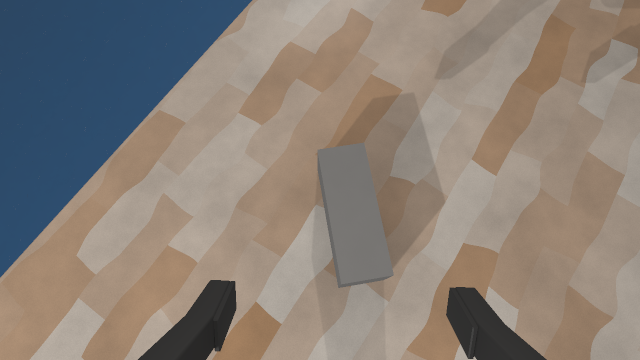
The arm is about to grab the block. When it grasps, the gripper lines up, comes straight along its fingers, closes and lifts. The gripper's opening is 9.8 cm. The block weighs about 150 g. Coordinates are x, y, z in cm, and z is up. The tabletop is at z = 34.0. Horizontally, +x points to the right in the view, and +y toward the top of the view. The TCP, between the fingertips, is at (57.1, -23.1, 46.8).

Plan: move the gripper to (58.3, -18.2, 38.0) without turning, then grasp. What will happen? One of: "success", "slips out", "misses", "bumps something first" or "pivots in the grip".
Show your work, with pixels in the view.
Open fingertips: (284, 229) and (418, 233)
Their height above the table: 4.0 cm
Way in: clear.
The fingers overlap it by 1.0 cm from their tips.
Width at the pads: 3.8 cm
Once gripped, the pads press on it about 10° from head-on.
Weight: about 150 g
Center of mass: (351, 216)
The pads can hold that.
Answer: success

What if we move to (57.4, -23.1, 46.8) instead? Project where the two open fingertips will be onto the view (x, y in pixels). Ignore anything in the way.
(243, 294) and (455, 301)

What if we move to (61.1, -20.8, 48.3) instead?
(323, 238) and (543, 244)
